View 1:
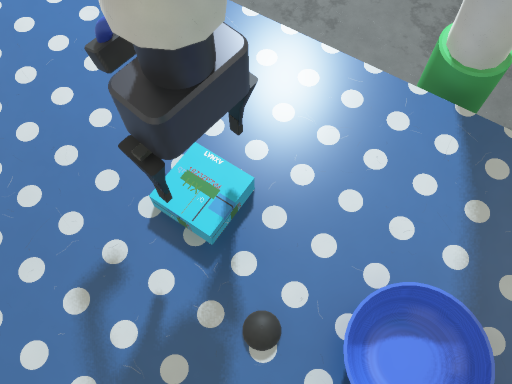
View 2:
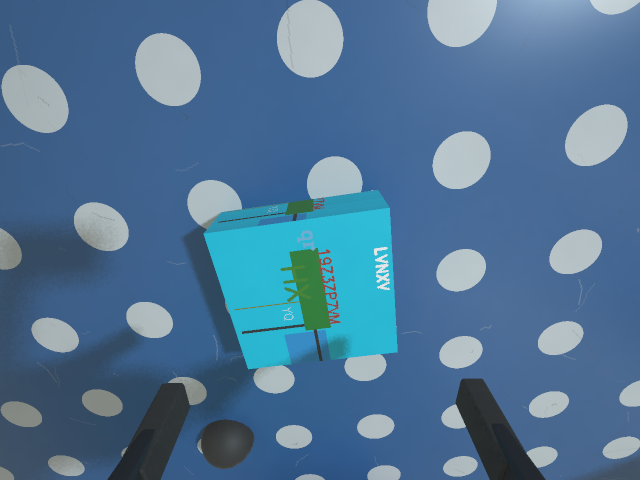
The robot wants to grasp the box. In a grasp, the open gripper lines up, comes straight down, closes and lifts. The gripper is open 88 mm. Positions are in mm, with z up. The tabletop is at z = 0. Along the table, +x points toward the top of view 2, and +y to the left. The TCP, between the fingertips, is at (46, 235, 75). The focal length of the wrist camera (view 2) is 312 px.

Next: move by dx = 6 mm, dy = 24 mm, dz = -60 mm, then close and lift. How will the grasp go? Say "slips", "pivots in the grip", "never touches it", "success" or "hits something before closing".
hits something before closing
